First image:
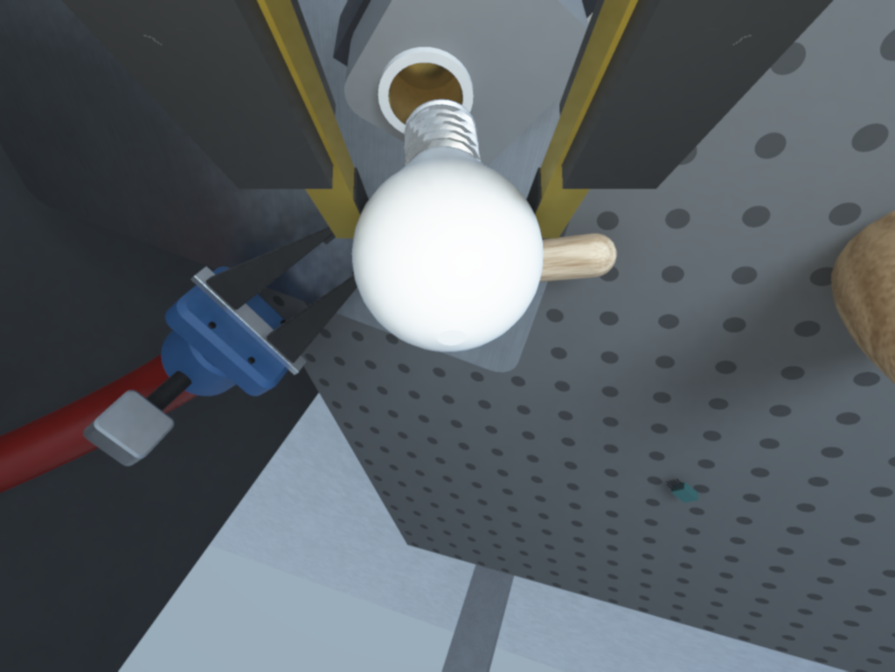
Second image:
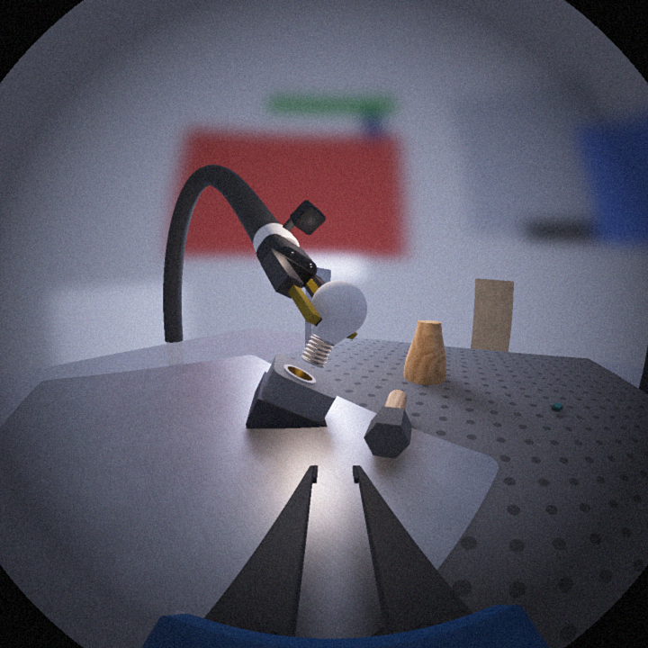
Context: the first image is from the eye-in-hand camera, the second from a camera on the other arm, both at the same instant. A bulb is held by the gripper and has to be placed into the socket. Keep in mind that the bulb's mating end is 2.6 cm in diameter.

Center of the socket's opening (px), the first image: [425, 99]
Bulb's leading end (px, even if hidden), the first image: [440, 131]
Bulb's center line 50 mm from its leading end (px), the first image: [446, 236]
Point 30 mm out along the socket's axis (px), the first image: [425, 156]
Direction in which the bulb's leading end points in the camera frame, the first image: [-0.04, -0.86, 0.52]
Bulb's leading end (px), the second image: [311, 362]
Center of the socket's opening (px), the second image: [300, 373]
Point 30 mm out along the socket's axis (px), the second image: [314, 346]
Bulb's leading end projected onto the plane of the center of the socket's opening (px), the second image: [305, 375]
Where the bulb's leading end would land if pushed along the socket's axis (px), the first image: [440, 104]
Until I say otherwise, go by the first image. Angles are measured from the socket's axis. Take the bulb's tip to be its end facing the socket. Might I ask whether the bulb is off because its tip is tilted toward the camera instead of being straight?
No
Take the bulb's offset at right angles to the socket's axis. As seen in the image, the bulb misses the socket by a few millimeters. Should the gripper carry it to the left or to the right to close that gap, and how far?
To the left, 5.4 mm
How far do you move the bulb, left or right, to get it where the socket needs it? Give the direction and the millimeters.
5.4 mm left
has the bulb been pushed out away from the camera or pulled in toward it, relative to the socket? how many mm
pushed out away from the camera, 2.2 mm
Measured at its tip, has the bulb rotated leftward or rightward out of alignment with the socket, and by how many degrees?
Leftward, 2°
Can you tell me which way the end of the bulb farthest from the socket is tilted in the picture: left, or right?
Right
